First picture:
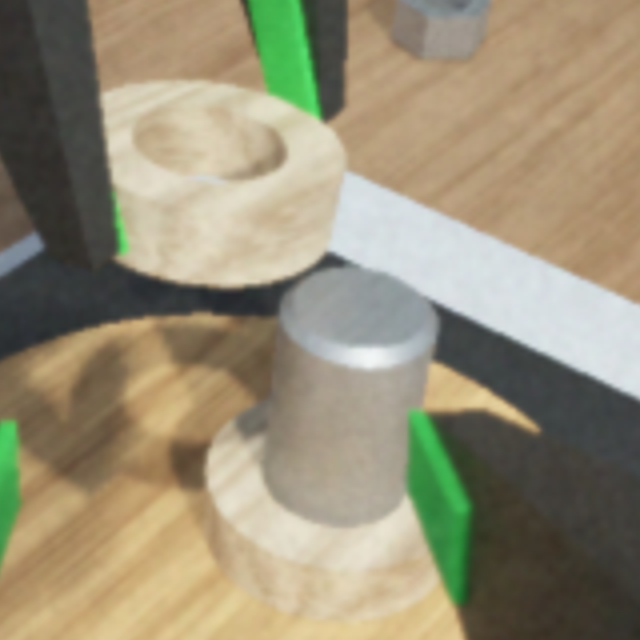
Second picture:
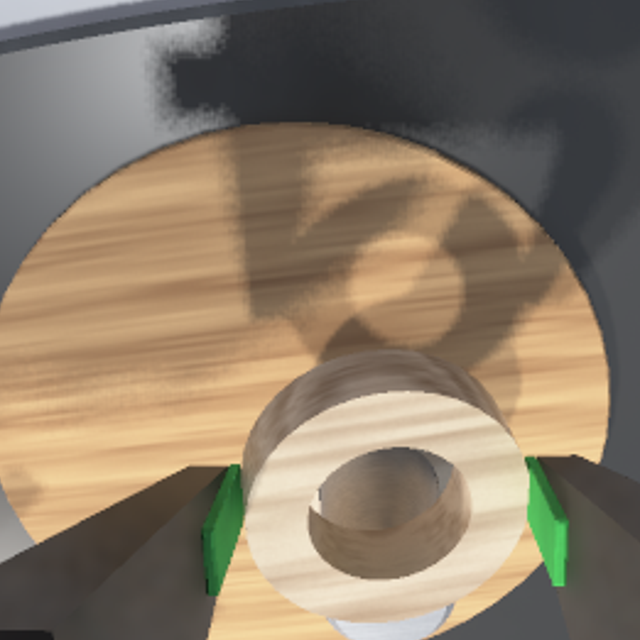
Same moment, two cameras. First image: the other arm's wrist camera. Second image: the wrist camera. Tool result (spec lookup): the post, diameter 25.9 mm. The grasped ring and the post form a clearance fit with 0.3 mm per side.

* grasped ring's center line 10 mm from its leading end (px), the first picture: (207, 161)
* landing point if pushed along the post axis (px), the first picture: (199, 225)
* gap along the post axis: 2.5 mm
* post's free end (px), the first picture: (360, 306)
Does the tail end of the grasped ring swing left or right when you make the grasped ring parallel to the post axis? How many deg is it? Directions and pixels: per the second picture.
left, 6°
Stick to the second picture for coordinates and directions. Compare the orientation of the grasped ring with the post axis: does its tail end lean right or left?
right
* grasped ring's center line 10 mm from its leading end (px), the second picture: (387, 503)
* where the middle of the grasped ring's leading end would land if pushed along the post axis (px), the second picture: (376, 460)
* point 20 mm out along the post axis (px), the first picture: (375, 203)
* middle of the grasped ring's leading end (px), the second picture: (377, 468)
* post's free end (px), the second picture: (389, 606)
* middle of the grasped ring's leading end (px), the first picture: (199, 213)
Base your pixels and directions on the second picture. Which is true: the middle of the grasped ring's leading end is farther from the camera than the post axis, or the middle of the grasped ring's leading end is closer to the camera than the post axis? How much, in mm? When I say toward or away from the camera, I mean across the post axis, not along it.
closer, 33.8 mm
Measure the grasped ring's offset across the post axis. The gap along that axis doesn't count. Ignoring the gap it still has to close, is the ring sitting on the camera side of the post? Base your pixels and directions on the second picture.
Yes
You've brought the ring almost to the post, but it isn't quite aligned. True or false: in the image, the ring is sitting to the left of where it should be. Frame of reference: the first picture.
True
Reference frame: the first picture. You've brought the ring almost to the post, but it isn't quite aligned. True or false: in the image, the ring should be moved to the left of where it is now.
False
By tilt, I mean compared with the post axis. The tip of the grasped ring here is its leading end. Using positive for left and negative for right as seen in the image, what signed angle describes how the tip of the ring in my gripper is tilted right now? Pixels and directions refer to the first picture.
4°
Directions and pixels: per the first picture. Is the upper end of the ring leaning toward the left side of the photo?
No
